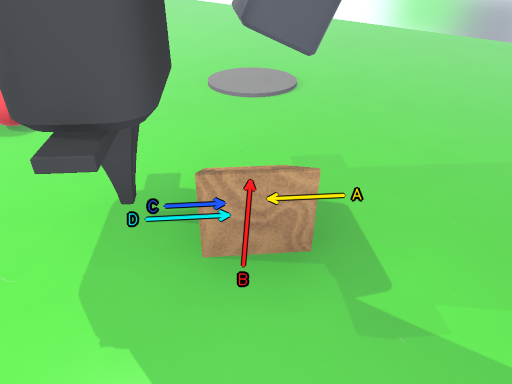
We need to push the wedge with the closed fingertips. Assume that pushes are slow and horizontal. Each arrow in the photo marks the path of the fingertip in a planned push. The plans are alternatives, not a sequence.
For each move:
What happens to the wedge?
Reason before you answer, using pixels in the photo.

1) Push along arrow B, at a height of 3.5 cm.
Center of mass: (252, 194)
Path: (243, 265) to (250, 181)
The line of the push goes through the center of mass.
That leaves almost no lever to turn it.
Answer: It slides along with almost no turn.

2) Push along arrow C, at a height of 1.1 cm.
Center of mass: (252, 194)
Path: (165, 206) to (223, 203)
Looking along the push, its line passes 0.1 cm right of the center of mass.
That leaves almost no lever to turn it.
Answer: It slides along with almost no turn.
